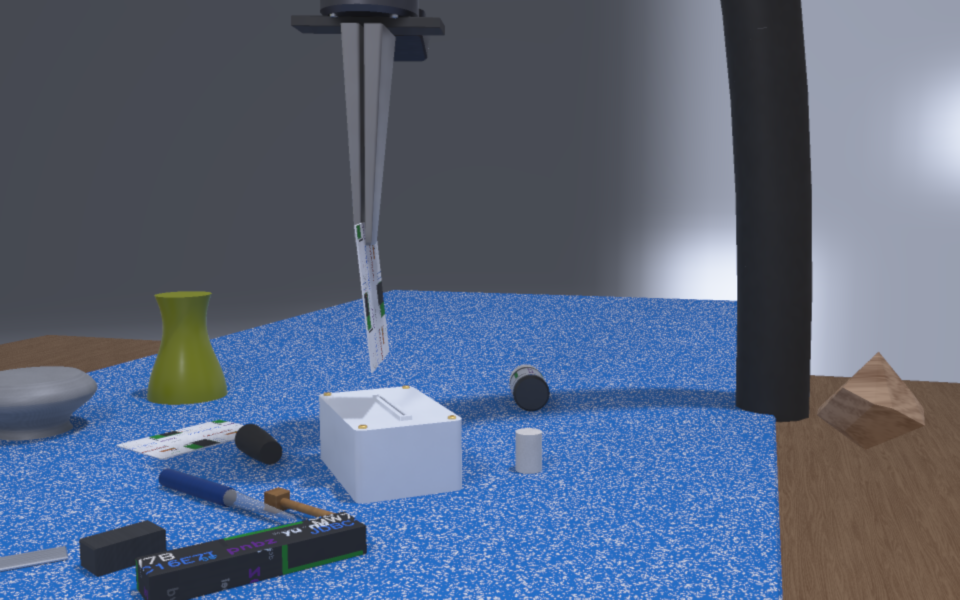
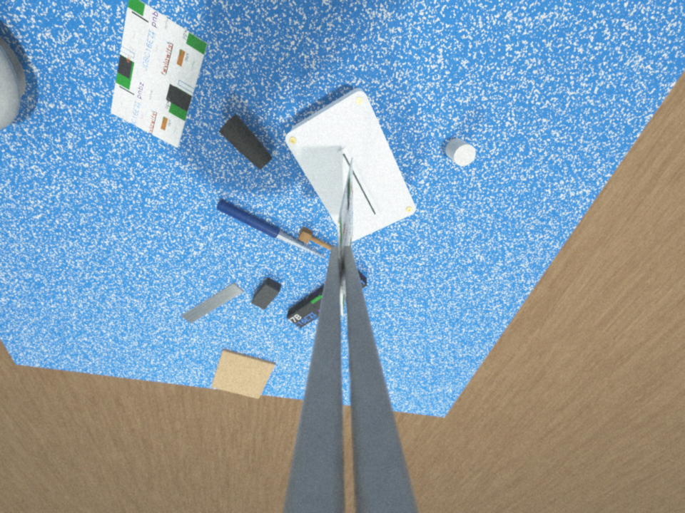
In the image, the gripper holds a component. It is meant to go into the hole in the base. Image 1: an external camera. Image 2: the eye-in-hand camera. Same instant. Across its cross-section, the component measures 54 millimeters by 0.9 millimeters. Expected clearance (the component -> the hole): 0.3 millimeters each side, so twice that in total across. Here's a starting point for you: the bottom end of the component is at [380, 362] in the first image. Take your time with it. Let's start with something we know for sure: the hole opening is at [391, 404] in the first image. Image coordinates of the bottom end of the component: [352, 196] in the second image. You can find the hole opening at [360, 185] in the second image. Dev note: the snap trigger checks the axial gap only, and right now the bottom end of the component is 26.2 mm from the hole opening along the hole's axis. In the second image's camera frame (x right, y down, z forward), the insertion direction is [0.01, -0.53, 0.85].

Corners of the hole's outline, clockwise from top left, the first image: [378, 395], [380, 395], [405, 414], [403, 414]
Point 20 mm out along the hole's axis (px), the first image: [390, 372]
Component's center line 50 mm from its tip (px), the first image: [371, 281]
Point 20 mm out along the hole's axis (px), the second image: [361, 195]
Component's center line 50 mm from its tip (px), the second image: [346, 233]
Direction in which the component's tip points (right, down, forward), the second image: [0.09, -0.57, 0.81]
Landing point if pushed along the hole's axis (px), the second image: [351, 184]
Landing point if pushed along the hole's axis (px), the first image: [381, 404]

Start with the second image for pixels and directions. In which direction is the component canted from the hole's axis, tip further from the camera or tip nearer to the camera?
Nearer

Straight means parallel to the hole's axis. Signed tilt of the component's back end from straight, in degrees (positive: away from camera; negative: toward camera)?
+3°

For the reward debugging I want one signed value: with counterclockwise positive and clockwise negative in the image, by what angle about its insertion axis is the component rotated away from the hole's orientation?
-27°

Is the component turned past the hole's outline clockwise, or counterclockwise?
clockwise

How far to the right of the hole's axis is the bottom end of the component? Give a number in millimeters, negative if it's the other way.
-6.3

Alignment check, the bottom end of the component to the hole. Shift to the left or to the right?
Right

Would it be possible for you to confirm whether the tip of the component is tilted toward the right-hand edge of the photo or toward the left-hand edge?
It is tilted toward the right-hand edge.

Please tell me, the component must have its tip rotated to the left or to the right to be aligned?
To the left.

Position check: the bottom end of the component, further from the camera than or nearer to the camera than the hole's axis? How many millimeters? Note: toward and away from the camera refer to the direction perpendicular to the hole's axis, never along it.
Nearer, 2.1 mm

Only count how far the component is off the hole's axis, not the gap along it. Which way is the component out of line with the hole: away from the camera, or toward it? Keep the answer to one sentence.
It is out of line toward the camera.
